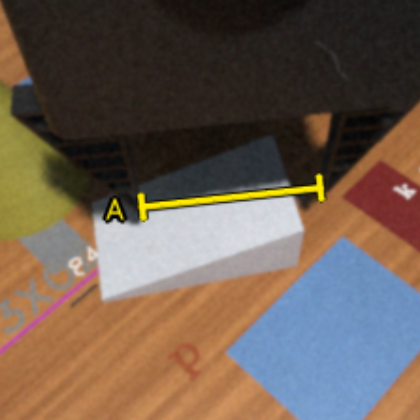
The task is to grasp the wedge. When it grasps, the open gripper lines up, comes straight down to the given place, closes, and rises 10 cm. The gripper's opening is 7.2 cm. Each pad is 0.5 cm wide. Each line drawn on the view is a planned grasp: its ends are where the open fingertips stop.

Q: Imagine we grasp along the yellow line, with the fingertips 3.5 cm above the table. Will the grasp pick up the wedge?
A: No.
